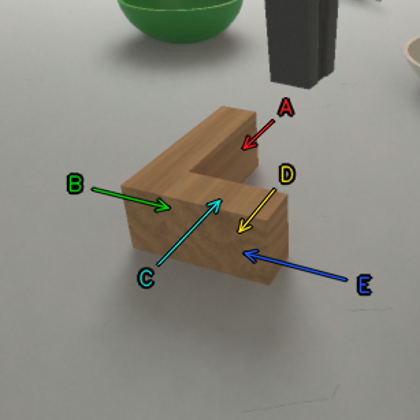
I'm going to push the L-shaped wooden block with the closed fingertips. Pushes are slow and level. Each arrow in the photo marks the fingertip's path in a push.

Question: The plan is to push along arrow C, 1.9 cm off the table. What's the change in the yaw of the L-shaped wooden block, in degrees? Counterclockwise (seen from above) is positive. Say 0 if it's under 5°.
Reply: 10
